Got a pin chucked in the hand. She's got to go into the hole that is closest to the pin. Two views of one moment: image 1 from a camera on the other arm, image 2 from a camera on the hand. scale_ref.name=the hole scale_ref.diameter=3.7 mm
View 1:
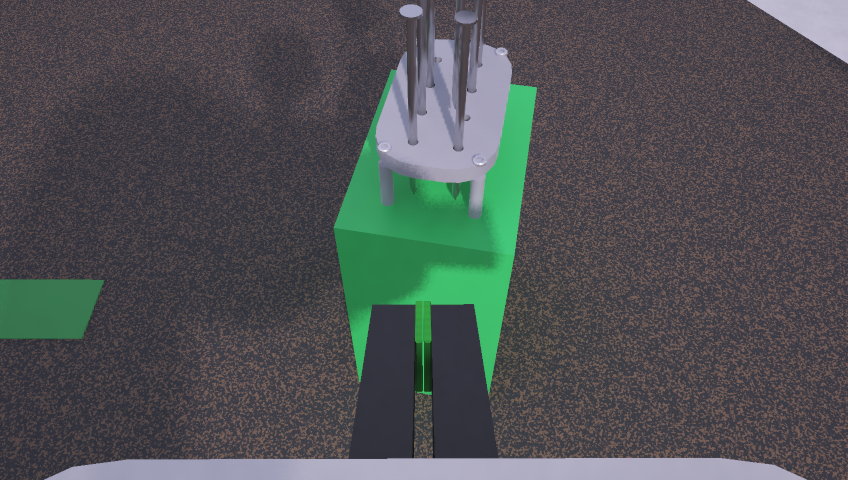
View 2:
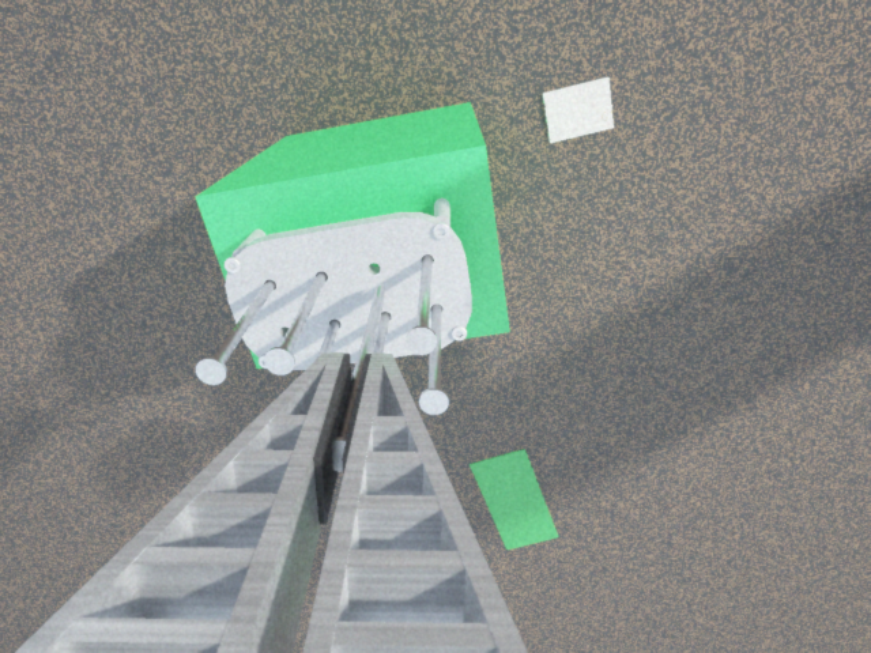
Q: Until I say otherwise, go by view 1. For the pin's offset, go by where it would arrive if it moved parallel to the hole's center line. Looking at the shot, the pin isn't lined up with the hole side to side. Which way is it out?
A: Left

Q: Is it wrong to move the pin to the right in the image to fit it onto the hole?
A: No

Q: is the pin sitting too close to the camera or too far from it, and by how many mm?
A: too close to the camera, 2 mm

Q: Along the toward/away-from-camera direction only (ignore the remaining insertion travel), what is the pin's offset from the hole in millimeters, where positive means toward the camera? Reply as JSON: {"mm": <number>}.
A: {"mm": 2}

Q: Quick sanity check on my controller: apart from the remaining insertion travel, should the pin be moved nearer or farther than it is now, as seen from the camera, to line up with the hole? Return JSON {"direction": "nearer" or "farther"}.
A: {"direction": "farther"}
